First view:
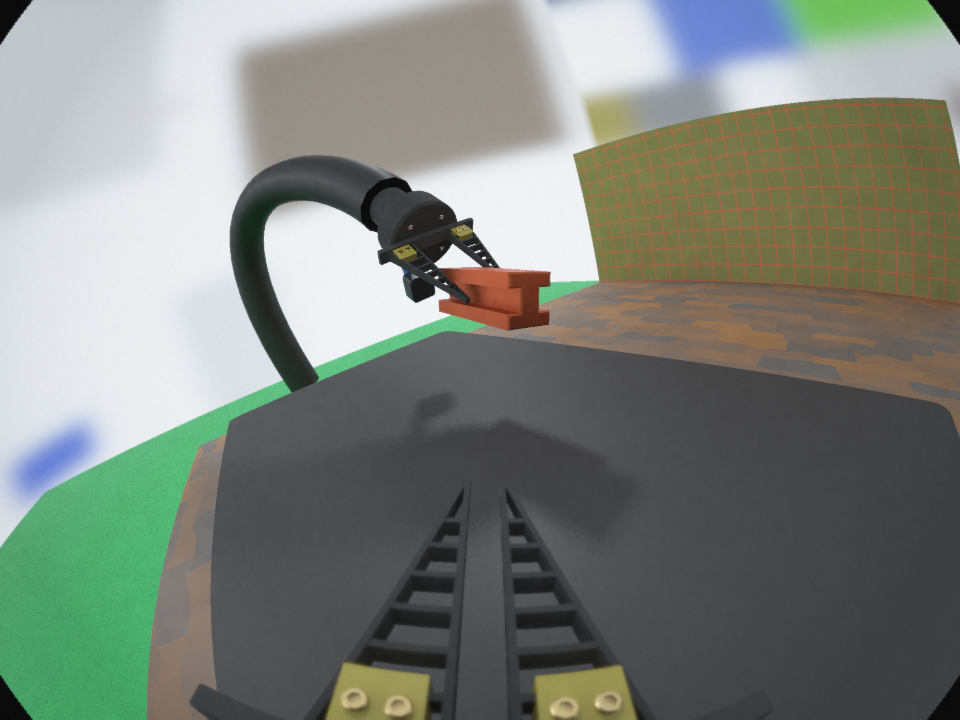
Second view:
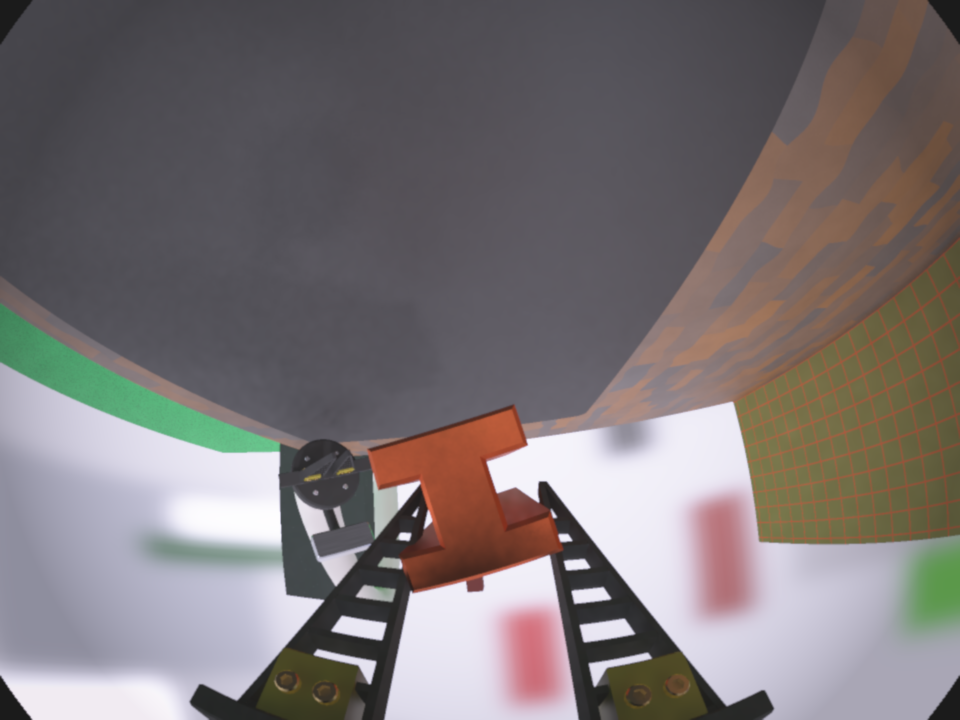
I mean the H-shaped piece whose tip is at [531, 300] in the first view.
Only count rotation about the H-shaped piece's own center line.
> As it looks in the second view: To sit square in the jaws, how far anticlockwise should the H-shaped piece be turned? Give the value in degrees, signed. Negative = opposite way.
-18
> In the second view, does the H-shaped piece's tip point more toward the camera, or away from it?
Away
